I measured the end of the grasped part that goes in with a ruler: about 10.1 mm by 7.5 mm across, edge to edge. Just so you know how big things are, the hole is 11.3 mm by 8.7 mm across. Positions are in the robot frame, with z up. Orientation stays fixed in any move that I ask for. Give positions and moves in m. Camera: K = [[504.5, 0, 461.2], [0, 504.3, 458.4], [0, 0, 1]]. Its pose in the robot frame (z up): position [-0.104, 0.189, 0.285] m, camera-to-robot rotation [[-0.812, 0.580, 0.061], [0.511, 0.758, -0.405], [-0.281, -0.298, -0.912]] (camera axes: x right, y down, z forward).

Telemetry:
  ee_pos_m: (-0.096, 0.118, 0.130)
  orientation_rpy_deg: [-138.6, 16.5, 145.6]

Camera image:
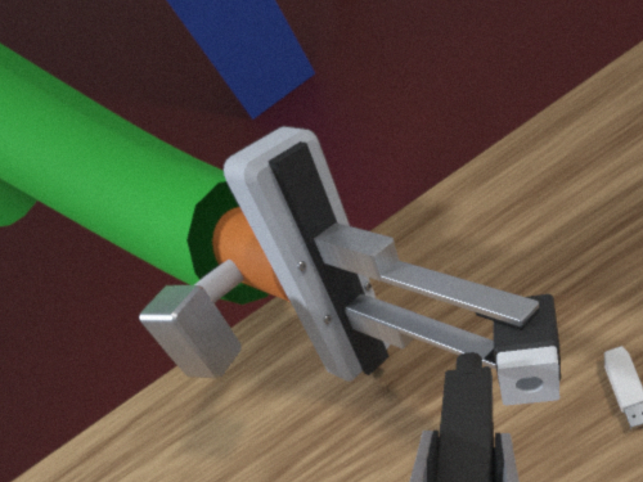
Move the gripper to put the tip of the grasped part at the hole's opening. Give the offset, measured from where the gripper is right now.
(-0.014, 0.015, -0.019)

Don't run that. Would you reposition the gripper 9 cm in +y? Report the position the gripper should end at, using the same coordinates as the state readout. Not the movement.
(-0.096, 0.208, 0.130)
